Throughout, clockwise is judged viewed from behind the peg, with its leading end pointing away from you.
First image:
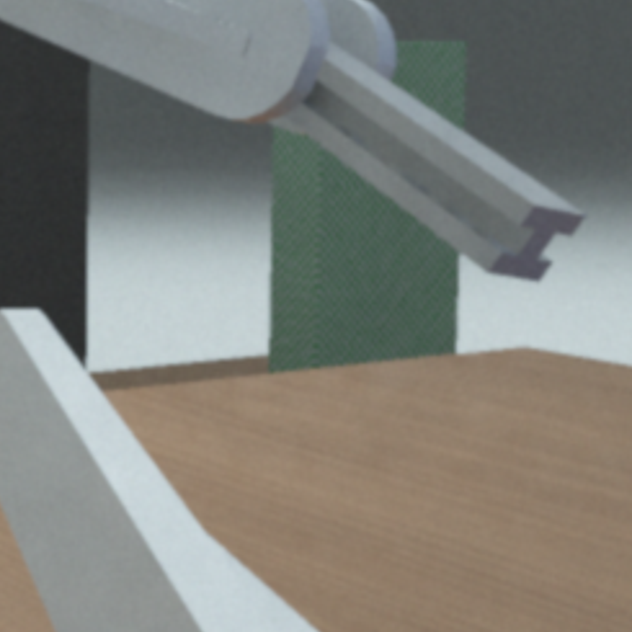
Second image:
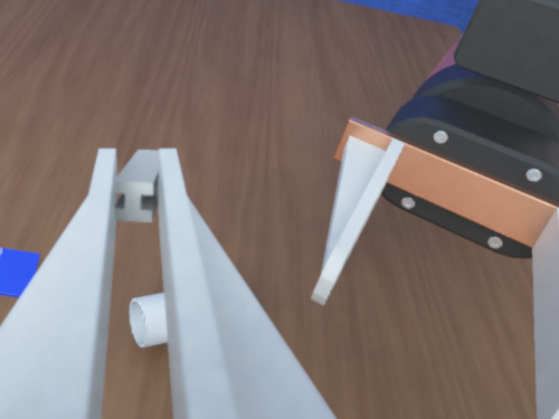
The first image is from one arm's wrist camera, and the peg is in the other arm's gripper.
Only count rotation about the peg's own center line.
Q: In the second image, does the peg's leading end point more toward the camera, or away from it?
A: away
